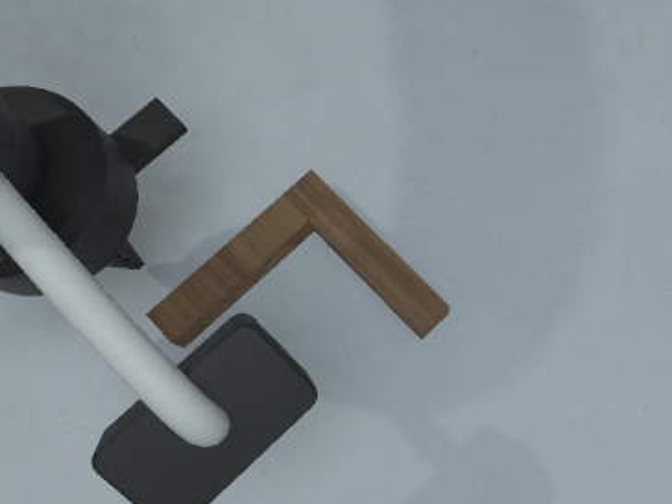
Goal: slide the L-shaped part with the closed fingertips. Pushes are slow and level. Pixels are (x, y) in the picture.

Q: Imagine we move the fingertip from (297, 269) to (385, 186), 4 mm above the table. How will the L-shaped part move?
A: It slides along with almost no turn.
